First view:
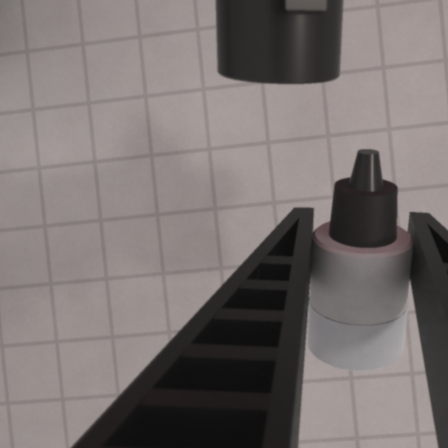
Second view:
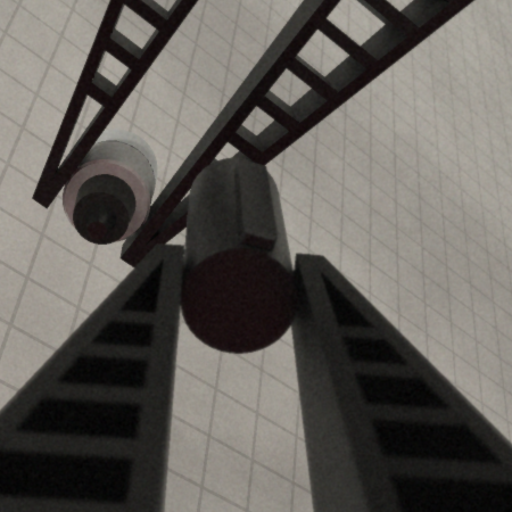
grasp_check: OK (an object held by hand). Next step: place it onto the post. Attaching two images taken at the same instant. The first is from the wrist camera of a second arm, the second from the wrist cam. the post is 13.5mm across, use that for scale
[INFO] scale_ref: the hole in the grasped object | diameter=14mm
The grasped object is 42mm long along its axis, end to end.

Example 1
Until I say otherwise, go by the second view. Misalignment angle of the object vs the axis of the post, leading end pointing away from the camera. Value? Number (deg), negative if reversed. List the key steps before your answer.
Leading end at (234, 200)
30 mm back along its center line: (237, 266)
If it were straight, that would be at (237, 266)
The difference has a component of 0.0 px away from the camera
At about 5.91 px/mm, that's 0.0 / 5.91 = 0.0 mm
Its rear end leans asin(0.0 / 30) = 0° that way
=> 0

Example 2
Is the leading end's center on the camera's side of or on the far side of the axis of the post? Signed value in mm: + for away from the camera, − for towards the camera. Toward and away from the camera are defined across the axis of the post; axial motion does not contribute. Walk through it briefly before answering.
The second view: leading end at (234, 200), post at (97, 230)
The first view: leading end at (279, 74), post at (368, 151)
Let g be the gap along the axis, d the offset away from the second view's camera, and s the offset to the right in the second view
s ≈ 25.7 mm
In the second view it looks -13.2 mm out along the axis: 0.39 g + 0.91 d - 0.16 s = -13.2
In the first view it looks 9.7 mm out along the axis: 0.97 g + 0.21 d - 0.13 s = 9.7
Solving: g = 17.2 mm, d = -17.4 mm
=> -17.4

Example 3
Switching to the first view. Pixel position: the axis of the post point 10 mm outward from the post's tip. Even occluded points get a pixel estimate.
(372, 97)

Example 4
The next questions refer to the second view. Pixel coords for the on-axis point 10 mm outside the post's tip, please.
(91, 248)

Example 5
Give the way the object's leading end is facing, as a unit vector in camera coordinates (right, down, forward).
[0.01, -0.44, 0.90]

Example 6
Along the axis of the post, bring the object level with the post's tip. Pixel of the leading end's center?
(232, 171)

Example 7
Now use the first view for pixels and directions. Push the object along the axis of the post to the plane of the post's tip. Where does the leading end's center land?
(277, 193)
